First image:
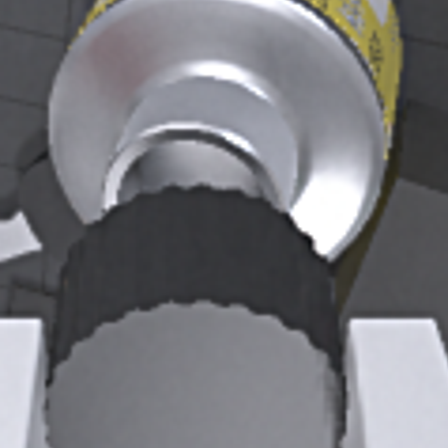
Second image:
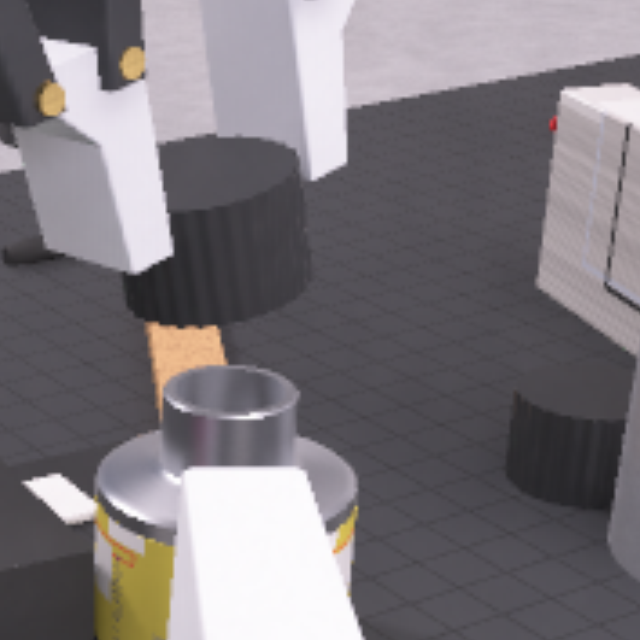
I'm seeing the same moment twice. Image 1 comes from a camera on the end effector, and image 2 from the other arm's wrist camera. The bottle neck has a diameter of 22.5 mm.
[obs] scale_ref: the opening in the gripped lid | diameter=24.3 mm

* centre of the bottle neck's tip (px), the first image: (191, 210)
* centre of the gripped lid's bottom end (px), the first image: (195, 301)
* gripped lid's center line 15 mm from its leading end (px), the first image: (195, 393)
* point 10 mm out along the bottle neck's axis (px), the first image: (176, 254)
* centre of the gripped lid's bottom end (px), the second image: (218, 286)
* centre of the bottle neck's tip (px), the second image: (230, 389)
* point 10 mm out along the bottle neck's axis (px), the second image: (233, 333)
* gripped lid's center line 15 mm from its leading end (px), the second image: (205, 199)
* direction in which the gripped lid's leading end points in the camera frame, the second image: [0.19, 0.84, 0.51]
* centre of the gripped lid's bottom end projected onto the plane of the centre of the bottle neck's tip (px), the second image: (213, 395)
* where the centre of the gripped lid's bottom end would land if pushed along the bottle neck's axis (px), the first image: (223, 213)
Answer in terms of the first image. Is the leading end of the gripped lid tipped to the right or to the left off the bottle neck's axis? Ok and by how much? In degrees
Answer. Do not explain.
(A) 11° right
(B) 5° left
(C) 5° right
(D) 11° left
D
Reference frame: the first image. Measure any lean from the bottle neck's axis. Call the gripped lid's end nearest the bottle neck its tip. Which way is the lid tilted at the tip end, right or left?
Left
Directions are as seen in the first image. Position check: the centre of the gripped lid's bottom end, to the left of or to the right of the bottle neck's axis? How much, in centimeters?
right, 0.37 cm
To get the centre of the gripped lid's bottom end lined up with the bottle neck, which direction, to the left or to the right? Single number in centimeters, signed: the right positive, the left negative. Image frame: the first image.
-0.37
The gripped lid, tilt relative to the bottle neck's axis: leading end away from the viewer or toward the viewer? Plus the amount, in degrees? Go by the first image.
toward, 1°
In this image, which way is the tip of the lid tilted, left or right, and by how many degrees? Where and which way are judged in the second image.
Right, 10 degrees
